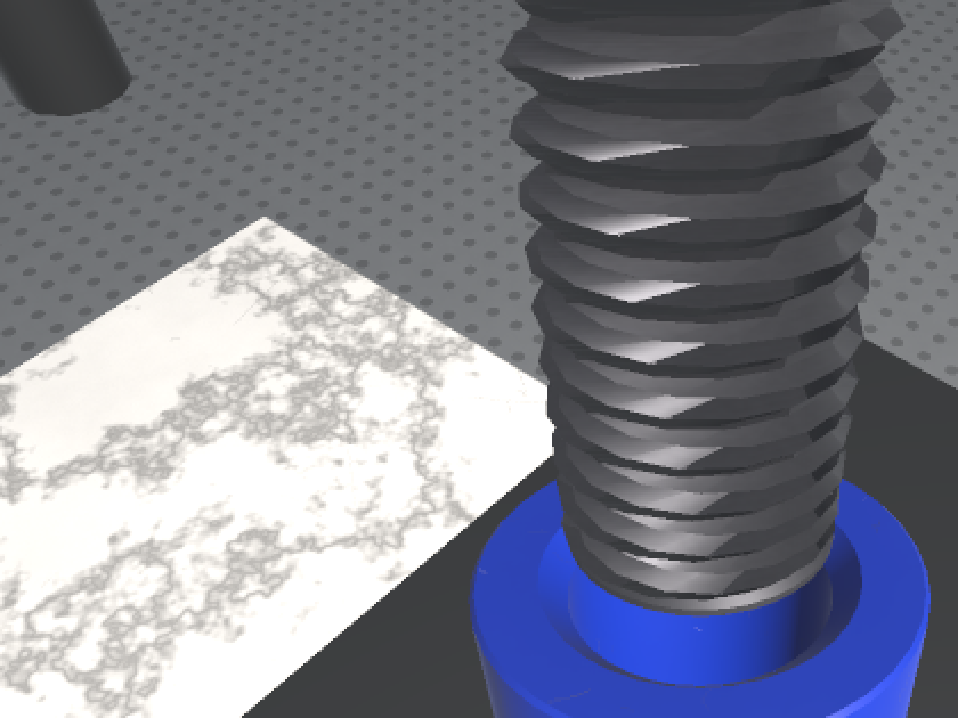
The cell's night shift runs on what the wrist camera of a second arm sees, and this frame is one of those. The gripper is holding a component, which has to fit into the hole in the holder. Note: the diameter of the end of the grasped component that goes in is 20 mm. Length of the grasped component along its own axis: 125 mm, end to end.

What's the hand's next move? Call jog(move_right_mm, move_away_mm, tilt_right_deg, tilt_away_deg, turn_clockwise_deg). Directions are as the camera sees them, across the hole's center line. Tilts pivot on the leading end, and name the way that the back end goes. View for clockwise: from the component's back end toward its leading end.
jog(-0.1, 0.1, 0, 0, 0)
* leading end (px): [700, 531]
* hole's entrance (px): [699, 568]
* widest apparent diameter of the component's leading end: 249 px
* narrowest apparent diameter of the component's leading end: 154 px
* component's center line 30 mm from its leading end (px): [699, 60]
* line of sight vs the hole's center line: 50°
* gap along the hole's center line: 3.7 mm
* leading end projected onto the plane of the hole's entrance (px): [700, 569]
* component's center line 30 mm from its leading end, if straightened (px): [698, 60]
